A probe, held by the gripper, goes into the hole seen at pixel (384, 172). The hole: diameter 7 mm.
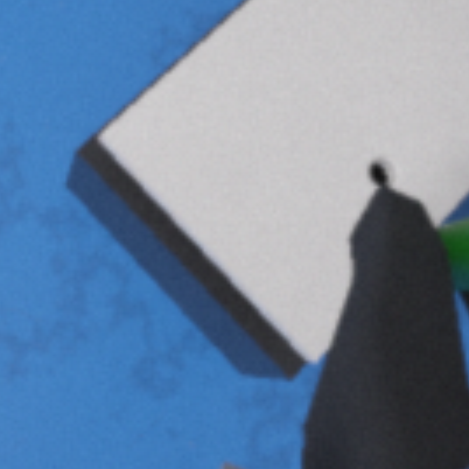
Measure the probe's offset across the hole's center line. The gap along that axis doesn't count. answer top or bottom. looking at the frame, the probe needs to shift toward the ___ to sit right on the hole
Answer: top
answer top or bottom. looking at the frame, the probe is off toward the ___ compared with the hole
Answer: bottom
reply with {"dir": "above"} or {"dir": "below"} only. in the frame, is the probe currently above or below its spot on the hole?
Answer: {"dir": "below"}
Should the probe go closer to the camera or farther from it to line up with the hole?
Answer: Farther
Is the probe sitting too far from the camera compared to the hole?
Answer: No
